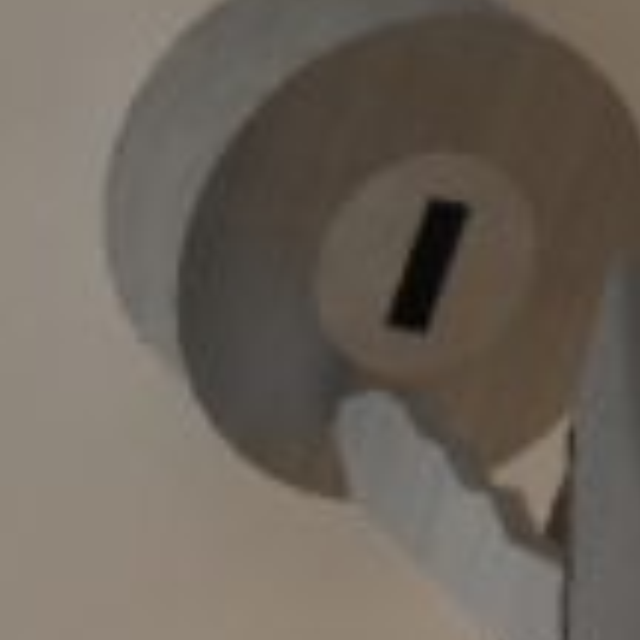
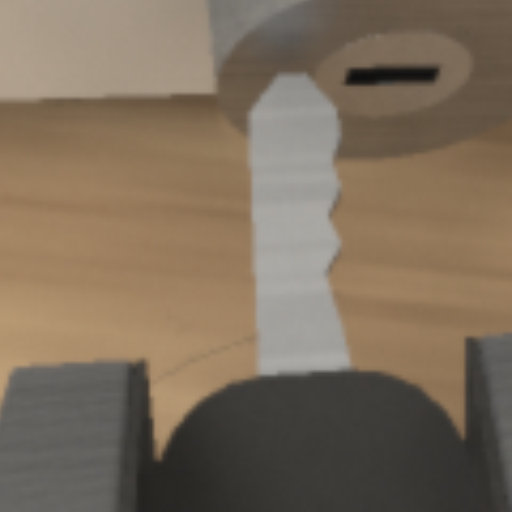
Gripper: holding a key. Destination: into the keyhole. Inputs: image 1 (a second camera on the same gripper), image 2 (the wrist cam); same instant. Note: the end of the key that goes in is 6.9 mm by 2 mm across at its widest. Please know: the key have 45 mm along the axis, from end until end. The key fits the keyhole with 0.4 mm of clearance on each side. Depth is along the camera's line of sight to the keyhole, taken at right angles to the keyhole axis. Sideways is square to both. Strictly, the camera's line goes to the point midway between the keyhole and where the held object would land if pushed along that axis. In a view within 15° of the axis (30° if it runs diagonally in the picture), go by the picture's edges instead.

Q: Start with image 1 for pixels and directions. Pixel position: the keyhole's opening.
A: (427, 265)
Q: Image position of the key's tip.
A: (354, 415)
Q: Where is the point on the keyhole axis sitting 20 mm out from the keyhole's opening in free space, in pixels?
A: (607, 424)
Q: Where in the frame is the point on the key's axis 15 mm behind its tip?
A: (507, 560)
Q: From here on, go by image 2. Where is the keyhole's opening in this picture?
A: (392, 75)
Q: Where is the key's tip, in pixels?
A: (292, 79)
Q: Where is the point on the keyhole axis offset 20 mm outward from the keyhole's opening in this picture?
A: (431, 309)
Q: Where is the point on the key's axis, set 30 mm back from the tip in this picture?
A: (313, 480)
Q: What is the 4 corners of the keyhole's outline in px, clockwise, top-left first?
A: (348, 67), (441, 64), (435, 82), (343, 85)
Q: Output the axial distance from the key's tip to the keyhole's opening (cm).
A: 0.13 cm
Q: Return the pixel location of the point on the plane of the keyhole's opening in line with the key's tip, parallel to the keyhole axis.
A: (290, 64)
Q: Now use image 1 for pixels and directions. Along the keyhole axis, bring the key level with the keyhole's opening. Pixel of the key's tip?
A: (344, 404)
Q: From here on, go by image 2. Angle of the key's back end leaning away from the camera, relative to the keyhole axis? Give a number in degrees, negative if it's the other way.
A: 7
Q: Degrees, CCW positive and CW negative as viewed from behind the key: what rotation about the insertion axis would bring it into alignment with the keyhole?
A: -9°
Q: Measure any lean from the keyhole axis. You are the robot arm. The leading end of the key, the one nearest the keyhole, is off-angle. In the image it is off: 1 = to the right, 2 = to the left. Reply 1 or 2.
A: 1
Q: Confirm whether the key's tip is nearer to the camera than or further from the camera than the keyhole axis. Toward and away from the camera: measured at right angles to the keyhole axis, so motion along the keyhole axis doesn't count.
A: nearer
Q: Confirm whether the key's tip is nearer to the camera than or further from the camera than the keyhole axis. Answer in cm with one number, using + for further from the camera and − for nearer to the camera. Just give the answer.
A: -0.39
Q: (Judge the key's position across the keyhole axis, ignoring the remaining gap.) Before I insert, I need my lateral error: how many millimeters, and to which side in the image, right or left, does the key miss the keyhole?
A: 7.8 mm, left
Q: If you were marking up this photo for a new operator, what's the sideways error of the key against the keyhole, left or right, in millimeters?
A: Left, 7.8 mm
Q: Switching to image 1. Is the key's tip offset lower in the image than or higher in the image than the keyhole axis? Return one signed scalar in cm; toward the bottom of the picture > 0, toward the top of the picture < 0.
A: 0.84
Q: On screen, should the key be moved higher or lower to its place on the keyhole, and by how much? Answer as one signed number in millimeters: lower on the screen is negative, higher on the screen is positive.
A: +8.4 mm
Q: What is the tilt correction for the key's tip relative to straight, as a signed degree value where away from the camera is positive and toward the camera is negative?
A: +8°
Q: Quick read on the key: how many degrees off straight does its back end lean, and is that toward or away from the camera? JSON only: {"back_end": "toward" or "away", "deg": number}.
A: {"back_end": "away", "deg": 8}
